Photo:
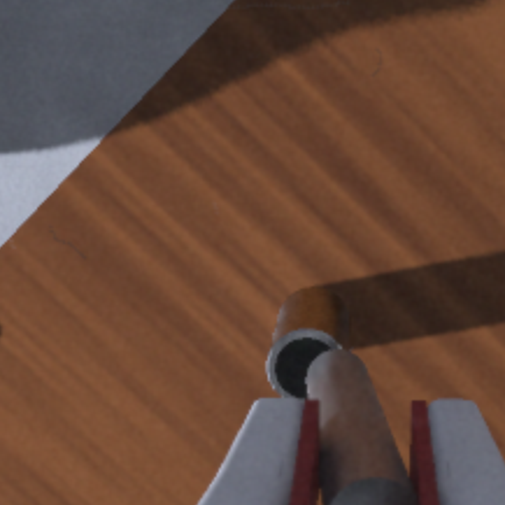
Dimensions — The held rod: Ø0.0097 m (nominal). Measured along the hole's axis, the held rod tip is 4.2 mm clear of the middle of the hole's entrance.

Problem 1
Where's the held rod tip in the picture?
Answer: (337, 380)
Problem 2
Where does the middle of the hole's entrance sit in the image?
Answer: (307, 368)
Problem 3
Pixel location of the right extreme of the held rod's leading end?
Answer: (368, 383)
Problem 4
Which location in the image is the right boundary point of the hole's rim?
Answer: (339, 372)
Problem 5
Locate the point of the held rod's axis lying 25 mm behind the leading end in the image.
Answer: (345, 412)
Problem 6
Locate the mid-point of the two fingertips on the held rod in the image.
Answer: (365, 441)
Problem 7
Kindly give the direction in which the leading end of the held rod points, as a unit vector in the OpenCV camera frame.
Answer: [-0.09, -0.11, 0.99]
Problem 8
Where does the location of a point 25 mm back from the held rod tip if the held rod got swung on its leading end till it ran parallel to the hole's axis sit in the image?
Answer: (333, 435)
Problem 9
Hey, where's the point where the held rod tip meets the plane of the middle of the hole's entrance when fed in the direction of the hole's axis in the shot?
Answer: (338, 372)
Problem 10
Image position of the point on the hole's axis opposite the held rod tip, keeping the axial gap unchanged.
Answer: (305, 376)
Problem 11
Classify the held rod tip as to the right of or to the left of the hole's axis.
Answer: Right
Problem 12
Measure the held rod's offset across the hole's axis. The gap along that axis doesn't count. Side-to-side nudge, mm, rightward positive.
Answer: -5.0 mm
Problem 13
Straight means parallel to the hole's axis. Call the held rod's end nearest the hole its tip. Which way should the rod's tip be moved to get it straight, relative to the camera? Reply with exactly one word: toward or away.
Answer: toward
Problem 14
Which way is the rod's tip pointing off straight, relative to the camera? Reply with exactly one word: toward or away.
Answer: away
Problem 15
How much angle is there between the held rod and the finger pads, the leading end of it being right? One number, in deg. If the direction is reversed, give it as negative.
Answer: -4
